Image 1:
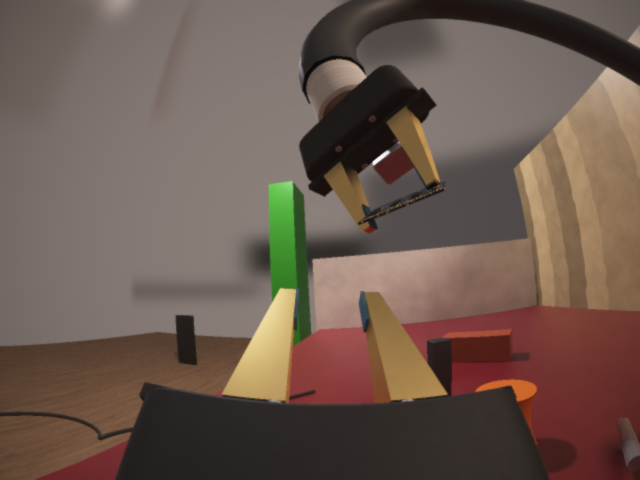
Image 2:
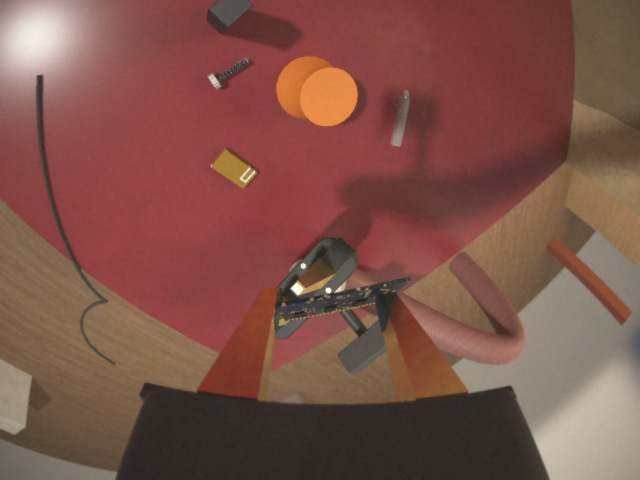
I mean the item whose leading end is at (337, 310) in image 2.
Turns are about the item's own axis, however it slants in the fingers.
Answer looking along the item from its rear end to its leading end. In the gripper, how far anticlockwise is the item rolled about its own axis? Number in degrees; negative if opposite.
12.9
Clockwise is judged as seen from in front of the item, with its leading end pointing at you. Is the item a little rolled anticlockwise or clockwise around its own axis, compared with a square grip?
Clockwise
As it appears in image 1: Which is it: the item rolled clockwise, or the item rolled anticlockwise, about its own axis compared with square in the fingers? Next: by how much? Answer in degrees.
12.9° clockwise
